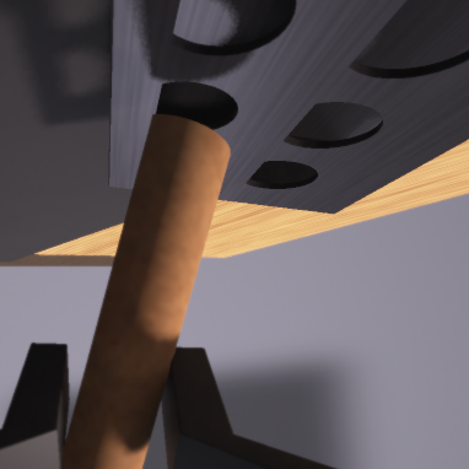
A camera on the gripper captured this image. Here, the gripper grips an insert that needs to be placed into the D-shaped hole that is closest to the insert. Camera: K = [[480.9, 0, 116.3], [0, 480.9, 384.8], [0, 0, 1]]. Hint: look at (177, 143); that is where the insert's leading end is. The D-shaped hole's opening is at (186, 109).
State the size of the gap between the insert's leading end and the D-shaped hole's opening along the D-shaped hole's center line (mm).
10.9

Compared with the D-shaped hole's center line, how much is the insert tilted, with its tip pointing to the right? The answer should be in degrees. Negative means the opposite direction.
9

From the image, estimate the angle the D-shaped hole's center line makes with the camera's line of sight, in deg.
65

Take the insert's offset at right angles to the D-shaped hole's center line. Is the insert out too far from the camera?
No

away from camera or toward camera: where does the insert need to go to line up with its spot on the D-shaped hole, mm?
away from camera, 8.5 mm

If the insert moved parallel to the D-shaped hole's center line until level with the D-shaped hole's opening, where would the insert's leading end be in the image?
(184, 89)

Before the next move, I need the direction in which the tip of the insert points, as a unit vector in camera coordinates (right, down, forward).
[0.26, -0.96, -0.08]

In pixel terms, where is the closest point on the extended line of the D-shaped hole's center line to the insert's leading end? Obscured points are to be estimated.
(180, 159)

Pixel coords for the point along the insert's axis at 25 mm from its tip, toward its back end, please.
(145, 260)
